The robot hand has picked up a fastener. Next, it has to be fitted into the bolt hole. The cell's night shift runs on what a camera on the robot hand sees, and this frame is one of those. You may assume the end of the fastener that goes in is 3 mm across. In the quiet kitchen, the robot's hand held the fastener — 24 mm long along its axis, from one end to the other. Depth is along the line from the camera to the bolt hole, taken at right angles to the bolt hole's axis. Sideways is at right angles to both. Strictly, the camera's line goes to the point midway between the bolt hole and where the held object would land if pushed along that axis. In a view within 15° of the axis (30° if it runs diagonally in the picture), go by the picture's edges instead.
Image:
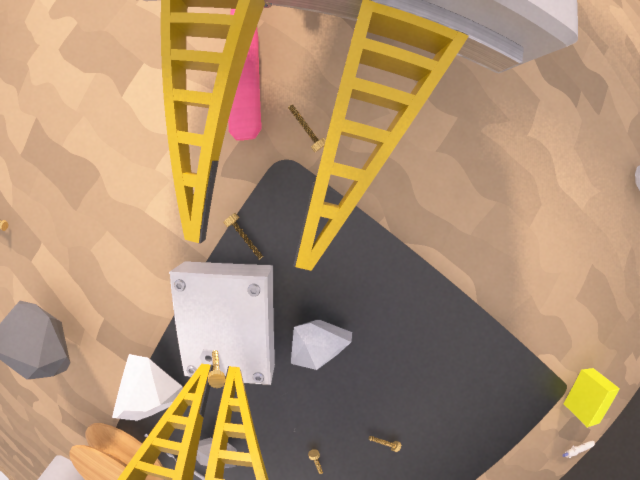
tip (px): (215, 352)
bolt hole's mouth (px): (208, 358)
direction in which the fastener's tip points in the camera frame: [-0.33, -0.15, 0.93]
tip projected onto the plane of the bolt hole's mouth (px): (215, 351)

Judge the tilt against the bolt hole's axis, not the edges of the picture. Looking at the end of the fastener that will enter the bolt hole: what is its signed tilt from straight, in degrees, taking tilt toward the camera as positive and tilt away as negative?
-11°

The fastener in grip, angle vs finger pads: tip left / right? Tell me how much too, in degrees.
left, 19°

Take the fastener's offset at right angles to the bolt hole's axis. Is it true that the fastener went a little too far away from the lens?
No
